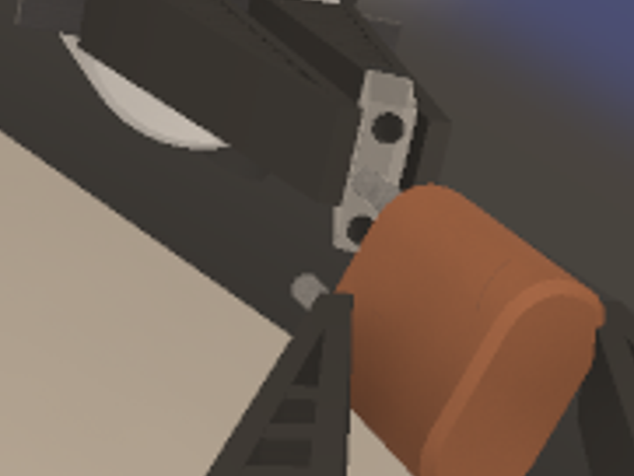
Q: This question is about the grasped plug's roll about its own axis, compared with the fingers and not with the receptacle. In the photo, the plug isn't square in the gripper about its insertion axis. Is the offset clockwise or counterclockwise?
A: Clockwise

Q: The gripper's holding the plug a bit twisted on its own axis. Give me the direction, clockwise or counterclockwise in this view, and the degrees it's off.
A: Clockwise, 32°

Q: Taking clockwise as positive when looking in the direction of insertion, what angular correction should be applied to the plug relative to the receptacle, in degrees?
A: -18°

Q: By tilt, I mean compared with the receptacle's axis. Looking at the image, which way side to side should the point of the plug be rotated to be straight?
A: Right

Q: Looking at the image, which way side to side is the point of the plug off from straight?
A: Left

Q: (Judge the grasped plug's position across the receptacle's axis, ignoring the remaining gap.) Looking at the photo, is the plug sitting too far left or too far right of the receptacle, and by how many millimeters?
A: Too far left, 7.3 mm

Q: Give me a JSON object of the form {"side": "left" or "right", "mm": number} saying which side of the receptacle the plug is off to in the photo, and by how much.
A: {"side": "left", "mm": 7.3}

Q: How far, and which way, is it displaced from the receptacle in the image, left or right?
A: 7.3 mm left

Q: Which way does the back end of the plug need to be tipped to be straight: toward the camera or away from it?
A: The back end needs to be tipped toward the camera.
